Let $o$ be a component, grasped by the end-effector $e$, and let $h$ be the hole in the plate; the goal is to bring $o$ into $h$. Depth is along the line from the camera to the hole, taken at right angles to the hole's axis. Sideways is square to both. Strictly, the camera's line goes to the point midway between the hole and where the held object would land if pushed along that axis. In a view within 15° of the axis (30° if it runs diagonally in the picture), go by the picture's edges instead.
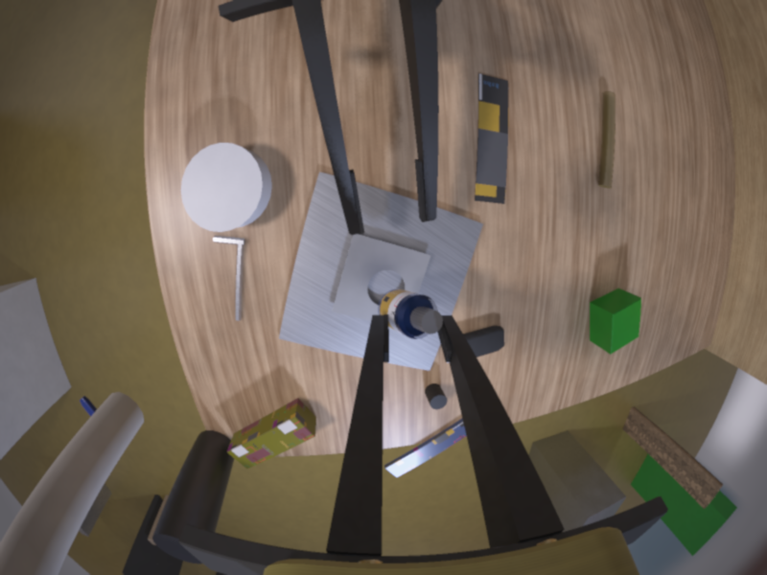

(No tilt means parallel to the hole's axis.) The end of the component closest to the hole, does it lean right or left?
It leans left.

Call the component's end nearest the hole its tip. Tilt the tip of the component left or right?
Right

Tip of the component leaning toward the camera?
No

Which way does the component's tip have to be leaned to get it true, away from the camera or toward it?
Toward

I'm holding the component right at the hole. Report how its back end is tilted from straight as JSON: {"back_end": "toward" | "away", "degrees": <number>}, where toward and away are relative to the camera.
{"back_end": "toward", "degrees": 4}

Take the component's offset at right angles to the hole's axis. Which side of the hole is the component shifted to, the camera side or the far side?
The far side, 1 mm.
